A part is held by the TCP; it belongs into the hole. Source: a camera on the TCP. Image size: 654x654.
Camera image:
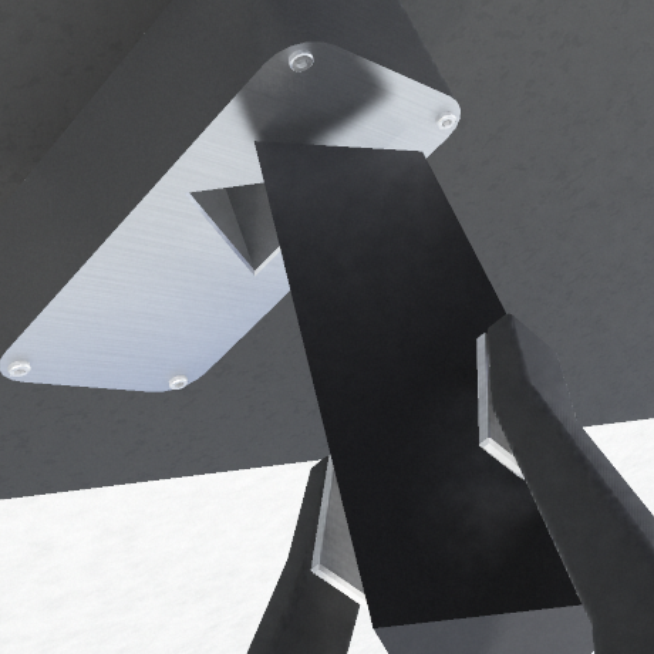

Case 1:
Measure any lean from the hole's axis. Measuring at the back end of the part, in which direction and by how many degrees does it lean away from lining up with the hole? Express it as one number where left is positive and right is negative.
+3°
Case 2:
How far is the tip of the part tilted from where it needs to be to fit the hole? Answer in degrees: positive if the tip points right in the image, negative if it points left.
+3°
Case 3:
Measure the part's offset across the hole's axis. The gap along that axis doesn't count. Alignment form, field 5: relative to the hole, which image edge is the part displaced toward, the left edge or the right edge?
Right edge
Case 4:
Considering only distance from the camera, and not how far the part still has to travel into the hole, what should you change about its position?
Move it farther from the camera
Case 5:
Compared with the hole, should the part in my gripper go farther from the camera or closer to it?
It should go farther from the camera.
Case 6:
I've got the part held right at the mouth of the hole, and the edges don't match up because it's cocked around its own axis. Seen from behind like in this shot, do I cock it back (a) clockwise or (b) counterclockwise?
b
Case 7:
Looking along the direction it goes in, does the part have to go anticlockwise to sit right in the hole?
Yes
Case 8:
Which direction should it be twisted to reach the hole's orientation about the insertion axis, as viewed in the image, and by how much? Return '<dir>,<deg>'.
counterclockwise,3
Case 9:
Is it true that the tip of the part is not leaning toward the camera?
Yes
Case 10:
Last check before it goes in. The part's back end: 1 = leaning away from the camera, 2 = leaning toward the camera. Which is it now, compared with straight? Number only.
2
